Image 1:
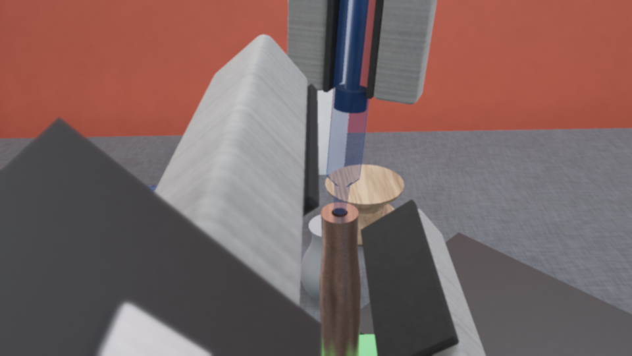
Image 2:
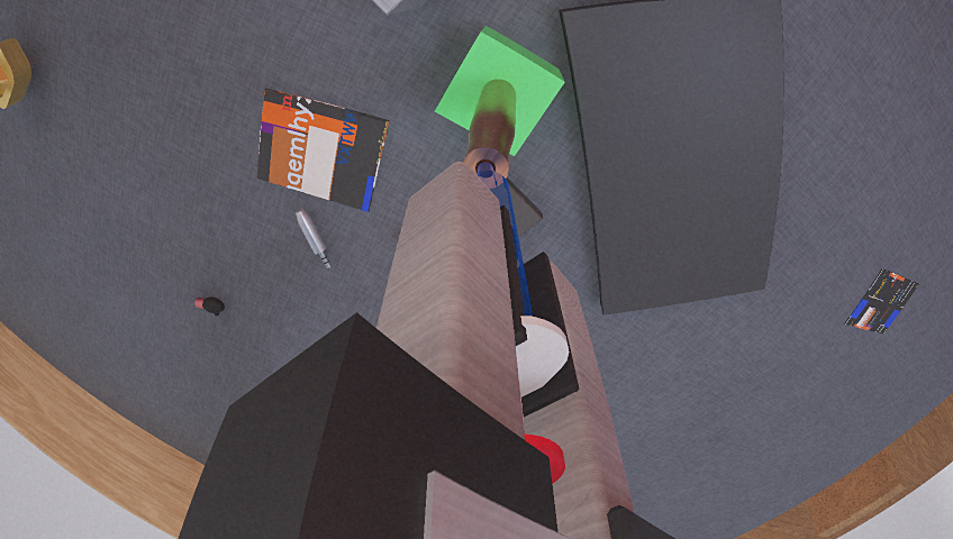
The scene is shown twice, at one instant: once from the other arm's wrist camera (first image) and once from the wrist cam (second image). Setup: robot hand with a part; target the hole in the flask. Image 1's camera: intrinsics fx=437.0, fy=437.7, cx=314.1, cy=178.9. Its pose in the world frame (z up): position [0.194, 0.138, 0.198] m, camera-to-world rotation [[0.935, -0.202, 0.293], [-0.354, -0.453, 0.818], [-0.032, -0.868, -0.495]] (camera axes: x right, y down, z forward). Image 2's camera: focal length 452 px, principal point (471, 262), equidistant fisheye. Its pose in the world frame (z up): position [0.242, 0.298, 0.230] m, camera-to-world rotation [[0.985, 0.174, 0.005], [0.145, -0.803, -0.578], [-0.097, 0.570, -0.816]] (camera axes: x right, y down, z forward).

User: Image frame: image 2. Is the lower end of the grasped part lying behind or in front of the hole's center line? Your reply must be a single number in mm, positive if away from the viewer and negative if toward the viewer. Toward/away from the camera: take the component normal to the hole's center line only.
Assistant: 0.0

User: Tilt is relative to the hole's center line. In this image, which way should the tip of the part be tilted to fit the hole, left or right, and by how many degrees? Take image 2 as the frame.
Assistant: Right, 6.0 degrees

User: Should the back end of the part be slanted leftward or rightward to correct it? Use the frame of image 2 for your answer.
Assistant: It should be slanted leftward.
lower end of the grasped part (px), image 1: (339, 211)
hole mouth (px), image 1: (339, 212)
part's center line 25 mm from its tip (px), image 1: (346, 141)
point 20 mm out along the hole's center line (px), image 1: (339, 159)
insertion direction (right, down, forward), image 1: [0.03, 0.87, 0.50]
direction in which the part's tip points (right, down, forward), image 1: [-0.06, 0.89, 0.45]
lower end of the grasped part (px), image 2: (485, 169)
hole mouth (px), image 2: (485, 168)
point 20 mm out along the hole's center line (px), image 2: (479, 202)
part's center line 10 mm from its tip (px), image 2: (486, 184)
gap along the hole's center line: 0.4 mm
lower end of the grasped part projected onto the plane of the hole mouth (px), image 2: (485, 168)
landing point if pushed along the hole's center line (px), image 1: (339, 212)
